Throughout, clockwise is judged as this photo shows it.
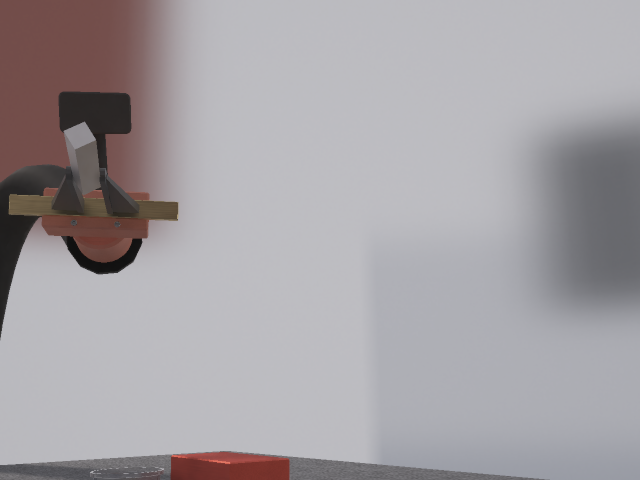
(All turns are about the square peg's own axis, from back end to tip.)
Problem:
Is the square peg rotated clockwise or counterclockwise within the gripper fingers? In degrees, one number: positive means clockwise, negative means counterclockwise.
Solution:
-31.8
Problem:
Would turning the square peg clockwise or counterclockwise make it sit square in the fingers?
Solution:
clockwise
